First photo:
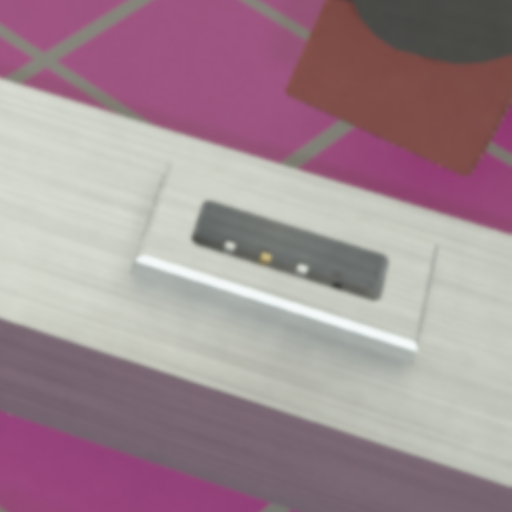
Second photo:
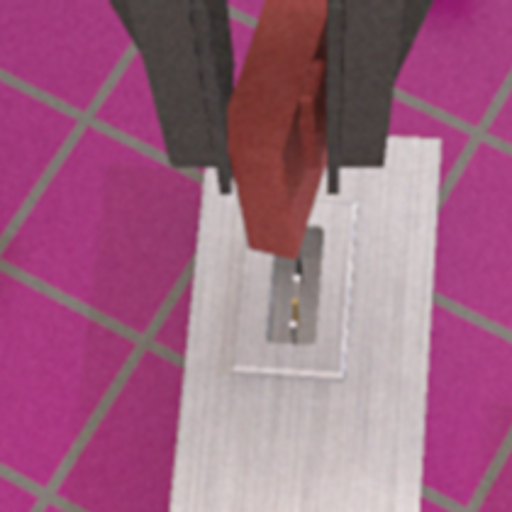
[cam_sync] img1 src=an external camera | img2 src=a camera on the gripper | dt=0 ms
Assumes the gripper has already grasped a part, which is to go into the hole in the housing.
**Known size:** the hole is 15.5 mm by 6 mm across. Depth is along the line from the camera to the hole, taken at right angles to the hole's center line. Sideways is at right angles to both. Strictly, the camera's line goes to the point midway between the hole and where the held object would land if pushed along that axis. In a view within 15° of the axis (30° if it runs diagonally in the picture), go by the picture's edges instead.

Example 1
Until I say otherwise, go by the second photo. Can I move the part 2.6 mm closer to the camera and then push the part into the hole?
Not yet. Swing the part's top 2° right and 2° closer to the camera, pivoting on its leading end. Turn it 12° counterclockwise, as seen from its top. Then make that move, and guide it straight in.

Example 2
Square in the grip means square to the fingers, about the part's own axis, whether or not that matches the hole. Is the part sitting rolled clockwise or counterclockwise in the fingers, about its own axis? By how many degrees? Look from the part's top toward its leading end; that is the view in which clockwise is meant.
clockwise, 16°
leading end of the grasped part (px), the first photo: (384, 120)
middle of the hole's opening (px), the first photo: (290, 249)
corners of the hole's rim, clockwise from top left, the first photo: (203, 197), (390, 256), (380, 303), (189, 243)
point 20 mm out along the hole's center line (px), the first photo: (372, 61)
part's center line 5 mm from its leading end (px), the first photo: (409, 69)
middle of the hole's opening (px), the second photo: (295, 283)
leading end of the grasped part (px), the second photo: (291, 195)
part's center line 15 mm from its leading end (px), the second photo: (279, 103)
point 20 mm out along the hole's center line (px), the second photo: (288, 192)
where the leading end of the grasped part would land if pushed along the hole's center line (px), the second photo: (296, 263)
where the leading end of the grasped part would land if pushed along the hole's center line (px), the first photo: (322, 259)

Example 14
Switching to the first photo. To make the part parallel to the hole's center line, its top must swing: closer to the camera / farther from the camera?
closer

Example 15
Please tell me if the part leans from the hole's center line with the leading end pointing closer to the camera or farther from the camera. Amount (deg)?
closer, 3°
